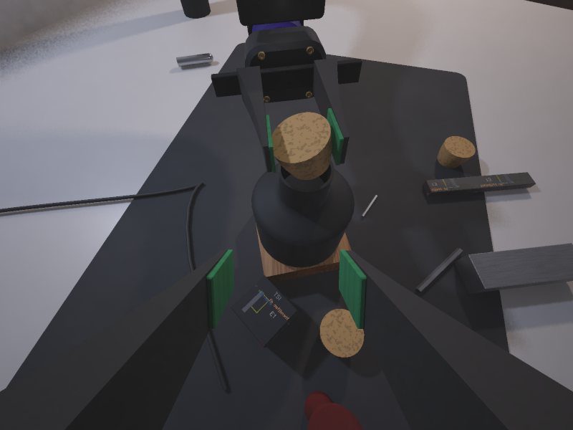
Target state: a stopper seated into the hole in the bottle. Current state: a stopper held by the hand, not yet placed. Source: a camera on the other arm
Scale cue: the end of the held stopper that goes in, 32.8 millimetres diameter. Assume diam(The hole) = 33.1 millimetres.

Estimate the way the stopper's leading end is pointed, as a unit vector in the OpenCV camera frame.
[0.32, 0.40, 0.86]
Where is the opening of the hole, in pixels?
(305, 168)
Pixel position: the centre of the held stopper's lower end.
(309, 161)
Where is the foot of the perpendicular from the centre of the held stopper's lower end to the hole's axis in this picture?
(306, 162)
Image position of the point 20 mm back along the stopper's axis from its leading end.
(300, 140)
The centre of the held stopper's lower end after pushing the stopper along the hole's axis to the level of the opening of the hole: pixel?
(308, 167)
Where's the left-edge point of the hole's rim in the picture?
(280, 166)
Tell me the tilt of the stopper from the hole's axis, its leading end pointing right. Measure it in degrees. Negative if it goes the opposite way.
18
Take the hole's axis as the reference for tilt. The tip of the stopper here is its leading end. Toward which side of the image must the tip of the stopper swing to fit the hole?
Left
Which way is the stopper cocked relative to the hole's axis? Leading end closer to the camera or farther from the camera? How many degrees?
Farther, 6°
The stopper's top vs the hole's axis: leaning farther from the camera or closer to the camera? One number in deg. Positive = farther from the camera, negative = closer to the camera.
-6
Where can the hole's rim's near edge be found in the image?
(303, 189)
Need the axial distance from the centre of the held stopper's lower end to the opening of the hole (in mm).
5.9 mm
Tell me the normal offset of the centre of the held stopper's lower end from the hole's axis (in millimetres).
1.9 mm
